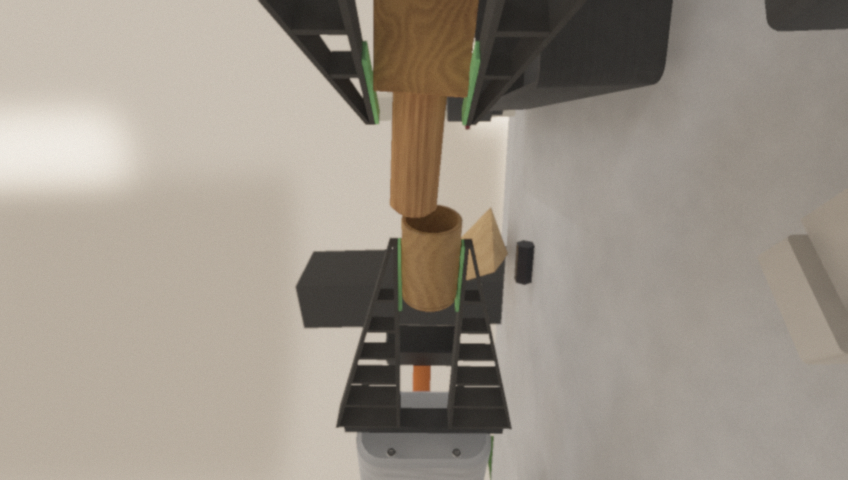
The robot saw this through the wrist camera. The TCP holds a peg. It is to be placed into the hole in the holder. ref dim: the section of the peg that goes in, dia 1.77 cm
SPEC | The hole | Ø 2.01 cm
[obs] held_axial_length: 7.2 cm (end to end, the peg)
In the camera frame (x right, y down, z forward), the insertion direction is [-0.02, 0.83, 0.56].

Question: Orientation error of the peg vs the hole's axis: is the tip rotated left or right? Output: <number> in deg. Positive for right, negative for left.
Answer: -2

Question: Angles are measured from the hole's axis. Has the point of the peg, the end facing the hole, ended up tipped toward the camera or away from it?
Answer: Toward the camera

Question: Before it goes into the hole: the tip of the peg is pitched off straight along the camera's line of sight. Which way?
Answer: Toward the lens

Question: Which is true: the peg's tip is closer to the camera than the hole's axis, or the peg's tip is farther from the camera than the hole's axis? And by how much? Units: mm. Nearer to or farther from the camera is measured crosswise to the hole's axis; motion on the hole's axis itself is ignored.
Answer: 1 mm farther

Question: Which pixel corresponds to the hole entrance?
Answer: (432, 218)

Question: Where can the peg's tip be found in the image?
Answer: (413, 209)

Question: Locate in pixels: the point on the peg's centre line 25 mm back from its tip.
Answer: (416, 143)

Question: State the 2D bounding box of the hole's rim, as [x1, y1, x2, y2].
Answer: [405, 205, 458, 232]

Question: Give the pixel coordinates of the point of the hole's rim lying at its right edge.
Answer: (458, 219)

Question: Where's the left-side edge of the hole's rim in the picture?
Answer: (405, 217)

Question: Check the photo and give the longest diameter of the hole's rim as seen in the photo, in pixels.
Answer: 53

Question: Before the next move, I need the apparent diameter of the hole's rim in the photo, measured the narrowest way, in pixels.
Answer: 27

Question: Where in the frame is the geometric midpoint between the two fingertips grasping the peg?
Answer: (420, 117)

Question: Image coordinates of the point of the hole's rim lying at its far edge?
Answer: (431, 205)

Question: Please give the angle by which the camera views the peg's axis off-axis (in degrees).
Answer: 63

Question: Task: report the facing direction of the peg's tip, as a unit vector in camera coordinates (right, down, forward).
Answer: [-0.07, 0.86, 0.51]

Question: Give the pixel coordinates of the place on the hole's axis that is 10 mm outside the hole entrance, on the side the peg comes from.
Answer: (432, 194)

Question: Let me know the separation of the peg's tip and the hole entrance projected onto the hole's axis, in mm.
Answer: 3

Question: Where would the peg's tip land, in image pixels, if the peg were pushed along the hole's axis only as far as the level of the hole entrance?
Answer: (413, 216)

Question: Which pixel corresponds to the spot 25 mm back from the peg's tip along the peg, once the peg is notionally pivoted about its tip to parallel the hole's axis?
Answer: (413, 145)

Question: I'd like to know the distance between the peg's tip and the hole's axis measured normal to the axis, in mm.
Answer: 7
